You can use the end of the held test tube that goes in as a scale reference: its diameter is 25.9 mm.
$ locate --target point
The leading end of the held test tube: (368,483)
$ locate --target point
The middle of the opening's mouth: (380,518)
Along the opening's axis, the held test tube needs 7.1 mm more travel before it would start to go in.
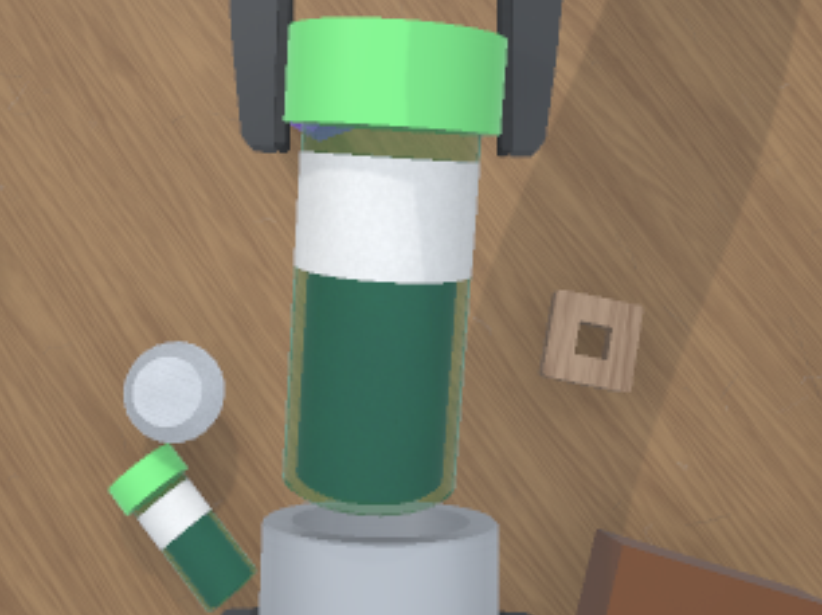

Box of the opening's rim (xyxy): [291, 503, 469, 537]
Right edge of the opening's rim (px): (469,520)
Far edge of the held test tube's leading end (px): (370,457)
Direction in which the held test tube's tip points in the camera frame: [-0.07, 0.99, 0.10]
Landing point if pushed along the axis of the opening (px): (367,532)
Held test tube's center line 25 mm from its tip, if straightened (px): (371,317)

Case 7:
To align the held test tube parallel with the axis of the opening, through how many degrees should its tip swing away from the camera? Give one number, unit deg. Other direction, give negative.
-13.0

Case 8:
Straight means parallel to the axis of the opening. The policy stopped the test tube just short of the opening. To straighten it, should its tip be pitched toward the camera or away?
Its tip should be pitched toward the camera.

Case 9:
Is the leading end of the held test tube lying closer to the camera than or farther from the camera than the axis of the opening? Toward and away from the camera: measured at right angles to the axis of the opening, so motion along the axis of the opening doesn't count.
Closer

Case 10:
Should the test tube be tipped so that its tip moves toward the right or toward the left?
Its tip should move toward the right.
